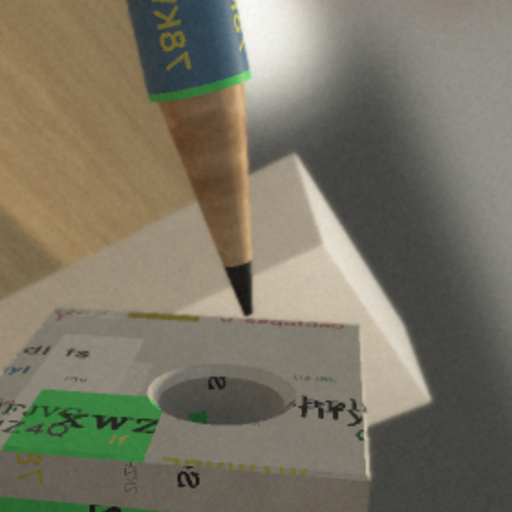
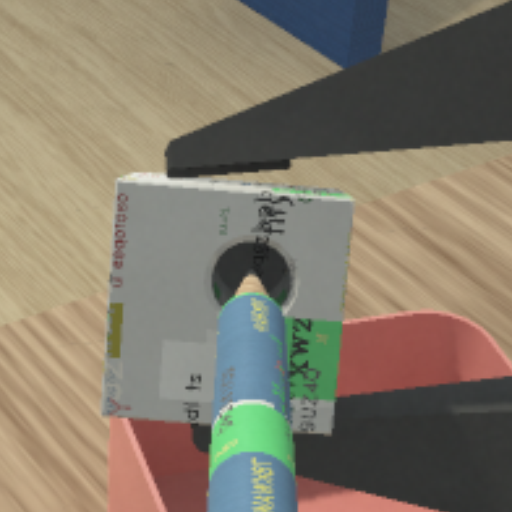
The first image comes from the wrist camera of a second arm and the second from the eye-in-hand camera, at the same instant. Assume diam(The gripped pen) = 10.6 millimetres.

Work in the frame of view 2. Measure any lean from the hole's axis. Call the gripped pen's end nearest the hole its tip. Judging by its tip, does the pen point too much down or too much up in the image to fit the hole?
up

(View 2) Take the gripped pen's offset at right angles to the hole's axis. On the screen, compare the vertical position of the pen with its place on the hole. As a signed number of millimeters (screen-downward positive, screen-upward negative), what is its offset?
-2.7 mm
